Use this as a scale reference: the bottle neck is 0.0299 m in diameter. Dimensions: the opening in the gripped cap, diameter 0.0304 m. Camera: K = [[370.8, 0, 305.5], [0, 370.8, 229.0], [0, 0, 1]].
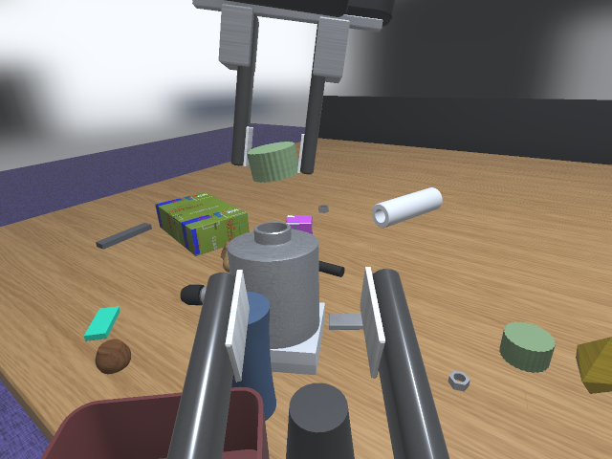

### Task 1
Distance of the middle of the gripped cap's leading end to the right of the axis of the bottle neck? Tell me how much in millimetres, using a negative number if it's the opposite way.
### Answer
+5.3
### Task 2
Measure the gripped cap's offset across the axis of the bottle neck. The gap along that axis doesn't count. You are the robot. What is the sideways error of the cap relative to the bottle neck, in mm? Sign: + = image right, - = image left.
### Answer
+5.3 mm
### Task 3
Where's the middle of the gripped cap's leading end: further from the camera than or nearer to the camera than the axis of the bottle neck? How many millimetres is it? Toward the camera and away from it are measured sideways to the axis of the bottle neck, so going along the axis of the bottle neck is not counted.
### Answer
Hard to tell from this view: probably between 12.0 mm nearer and 1.0 mm nearer. I'd look again from closer, or from another side.
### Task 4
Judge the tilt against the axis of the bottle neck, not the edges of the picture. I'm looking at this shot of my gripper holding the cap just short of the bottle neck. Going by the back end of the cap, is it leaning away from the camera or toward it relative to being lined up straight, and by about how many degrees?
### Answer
Toward the camera, 4°
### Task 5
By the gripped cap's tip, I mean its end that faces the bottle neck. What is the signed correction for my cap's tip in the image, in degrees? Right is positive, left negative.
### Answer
-9°
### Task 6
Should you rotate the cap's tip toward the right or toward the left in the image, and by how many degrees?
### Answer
Toward the left, 9°
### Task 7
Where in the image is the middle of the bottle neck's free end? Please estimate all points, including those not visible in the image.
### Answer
(272, 227)
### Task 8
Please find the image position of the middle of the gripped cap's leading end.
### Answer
(276, 174)
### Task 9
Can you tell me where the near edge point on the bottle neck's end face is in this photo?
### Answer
(272, 233)
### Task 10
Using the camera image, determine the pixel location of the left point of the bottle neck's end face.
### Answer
(254, 228)
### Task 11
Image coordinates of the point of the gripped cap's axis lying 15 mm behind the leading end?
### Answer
(272, 155)
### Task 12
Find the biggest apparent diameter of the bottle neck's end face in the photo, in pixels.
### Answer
36 px
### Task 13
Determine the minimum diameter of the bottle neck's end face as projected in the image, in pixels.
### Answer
11 px
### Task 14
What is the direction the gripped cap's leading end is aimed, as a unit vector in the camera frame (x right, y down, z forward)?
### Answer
[0.18, 0.90, 0.39]
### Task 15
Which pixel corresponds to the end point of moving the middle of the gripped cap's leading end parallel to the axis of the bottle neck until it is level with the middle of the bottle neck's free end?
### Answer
(279, 228)
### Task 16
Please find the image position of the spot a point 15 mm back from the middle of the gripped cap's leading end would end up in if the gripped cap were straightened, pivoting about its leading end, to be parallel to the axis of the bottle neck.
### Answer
(275, 154)
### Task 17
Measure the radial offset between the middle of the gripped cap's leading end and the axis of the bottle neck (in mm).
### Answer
6.8 mm
